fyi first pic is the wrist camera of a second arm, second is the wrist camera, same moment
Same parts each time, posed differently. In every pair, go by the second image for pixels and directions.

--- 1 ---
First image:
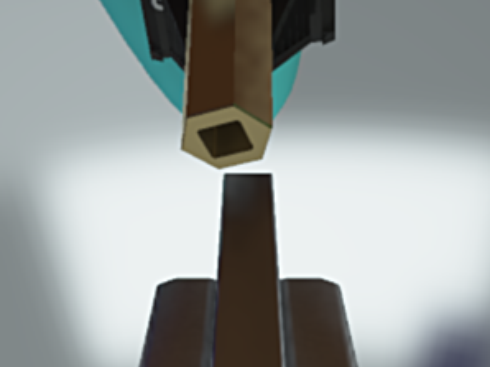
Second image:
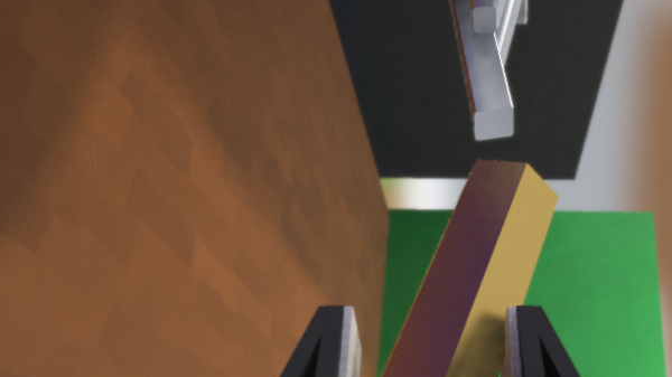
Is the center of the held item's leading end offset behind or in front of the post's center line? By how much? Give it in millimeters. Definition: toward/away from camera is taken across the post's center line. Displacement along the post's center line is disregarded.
in front, 3.3 mm
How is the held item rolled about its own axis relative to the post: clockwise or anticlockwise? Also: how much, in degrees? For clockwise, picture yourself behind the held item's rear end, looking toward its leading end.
clockwise, 19°

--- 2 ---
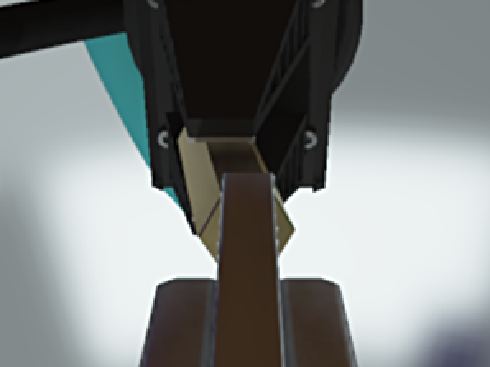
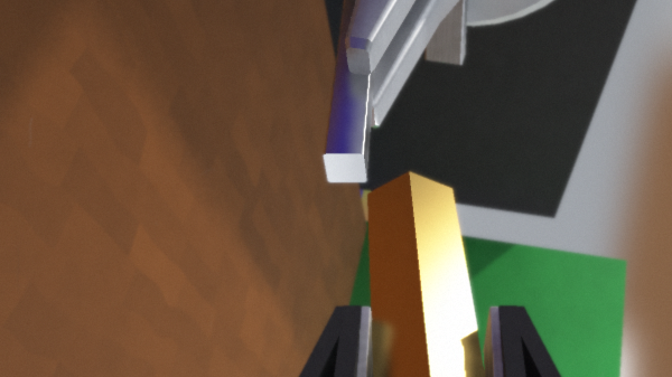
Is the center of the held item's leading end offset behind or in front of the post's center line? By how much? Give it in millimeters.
in front, 1.2 mm
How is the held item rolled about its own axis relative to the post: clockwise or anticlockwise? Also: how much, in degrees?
0°

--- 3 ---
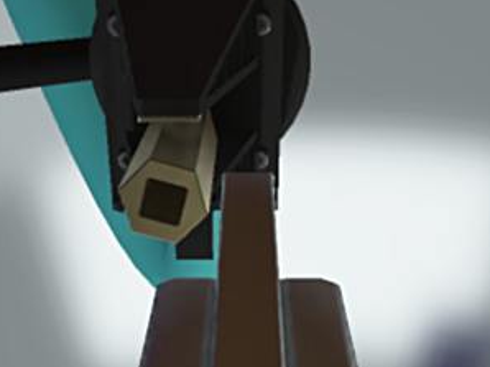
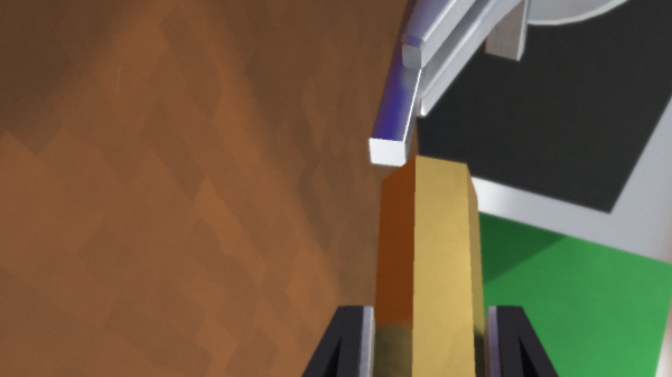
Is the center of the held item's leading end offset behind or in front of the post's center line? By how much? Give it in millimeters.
in front, 14.9 mm
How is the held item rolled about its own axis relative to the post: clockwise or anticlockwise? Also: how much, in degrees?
anticlockwise, 16°

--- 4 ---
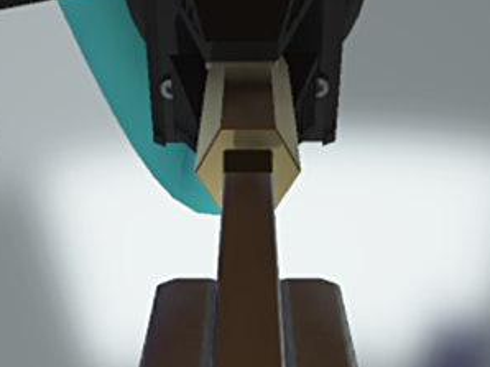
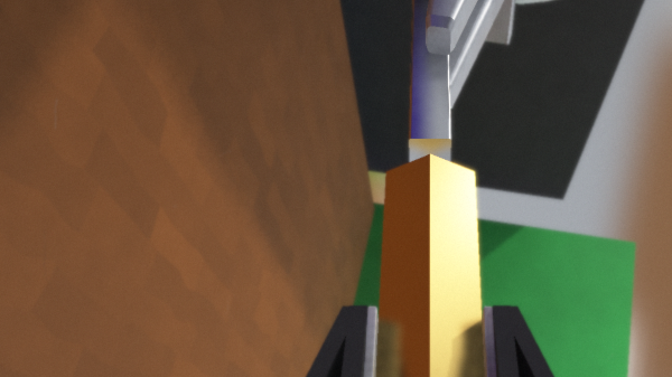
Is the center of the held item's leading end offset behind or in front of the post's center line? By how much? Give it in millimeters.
0.0 mm
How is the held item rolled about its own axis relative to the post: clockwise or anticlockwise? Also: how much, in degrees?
0°

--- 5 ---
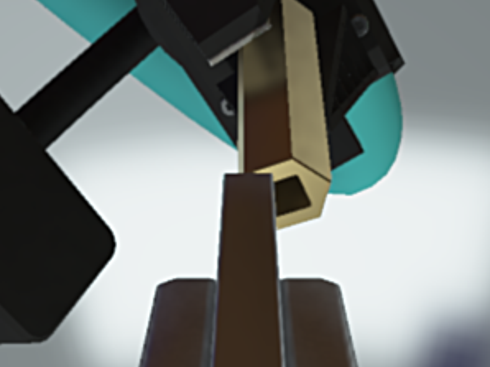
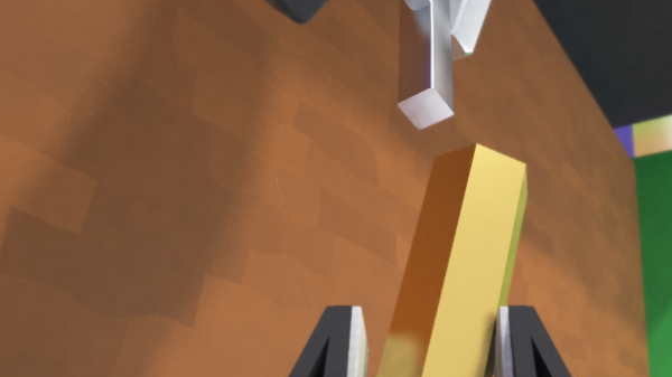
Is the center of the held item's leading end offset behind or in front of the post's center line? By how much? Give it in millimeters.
behind, 1.6 mm
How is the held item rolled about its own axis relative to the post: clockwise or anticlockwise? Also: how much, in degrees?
clockwise, 23°
